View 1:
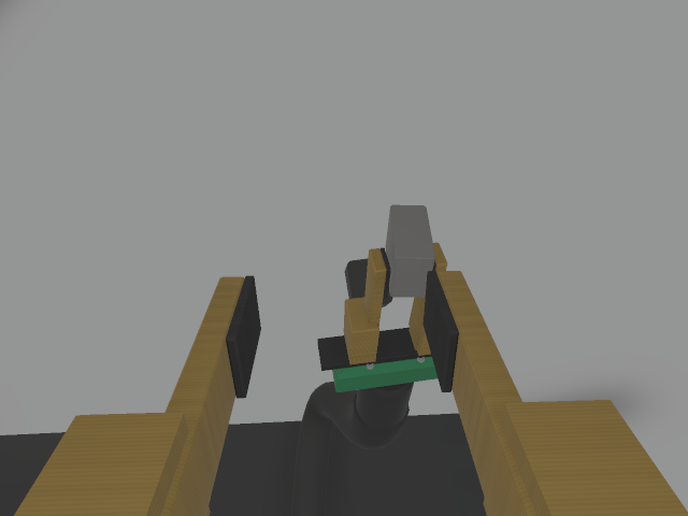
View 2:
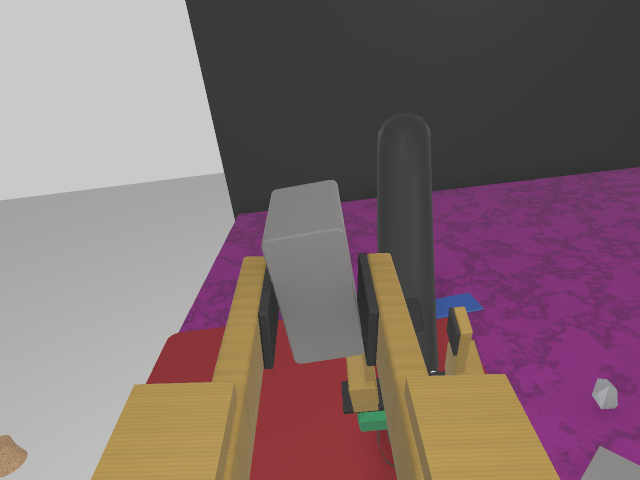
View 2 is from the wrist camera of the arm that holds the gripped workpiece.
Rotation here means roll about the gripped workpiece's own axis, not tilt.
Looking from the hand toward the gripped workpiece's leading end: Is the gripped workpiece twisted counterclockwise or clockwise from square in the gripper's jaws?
Counterclockwise
